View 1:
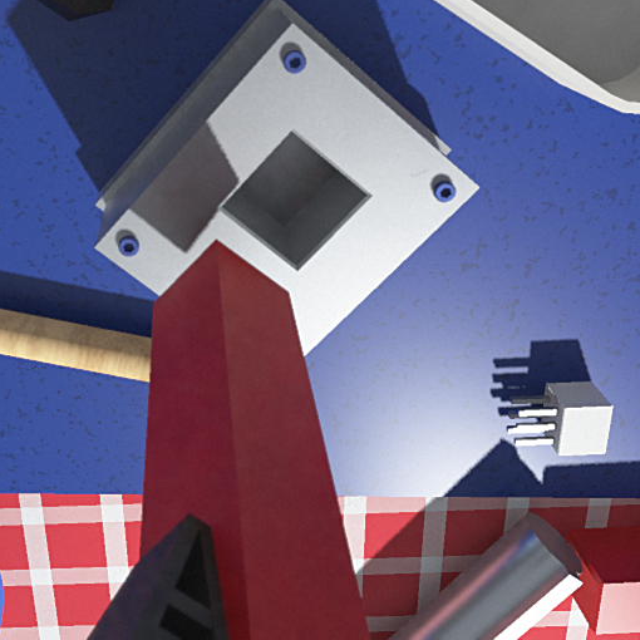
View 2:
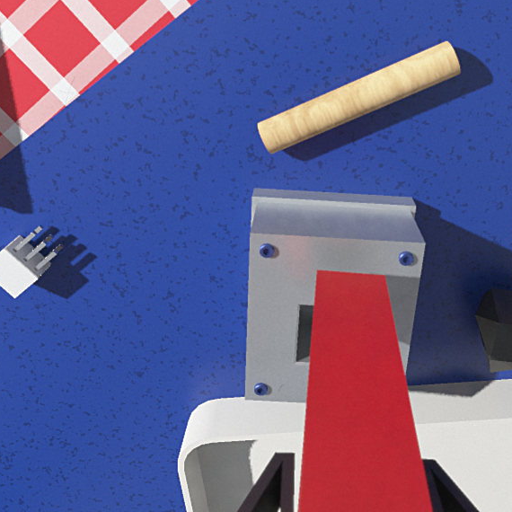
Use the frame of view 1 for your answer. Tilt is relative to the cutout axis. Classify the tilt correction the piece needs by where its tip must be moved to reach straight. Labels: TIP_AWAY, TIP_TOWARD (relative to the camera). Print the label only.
TIP_AWAY

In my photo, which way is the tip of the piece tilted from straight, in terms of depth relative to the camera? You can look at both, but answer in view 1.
Toward the camera

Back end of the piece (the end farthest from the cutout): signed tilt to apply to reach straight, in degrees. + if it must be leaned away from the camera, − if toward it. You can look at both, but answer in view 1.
-5.1°

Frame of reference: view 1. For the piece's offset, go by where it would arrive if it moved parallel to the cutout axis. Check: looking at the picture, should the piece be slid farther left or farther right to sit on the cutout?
Farther right

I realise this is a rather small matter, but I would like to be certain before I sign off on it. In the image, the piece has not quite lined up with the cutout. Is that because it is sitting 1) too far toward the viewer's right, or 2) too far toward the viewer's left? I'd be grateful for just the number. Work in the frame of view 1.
2

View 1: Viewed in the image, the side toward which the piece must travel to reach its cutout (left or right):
Right

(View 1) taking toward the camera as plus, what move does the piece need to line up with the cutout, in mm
+11.3 mm
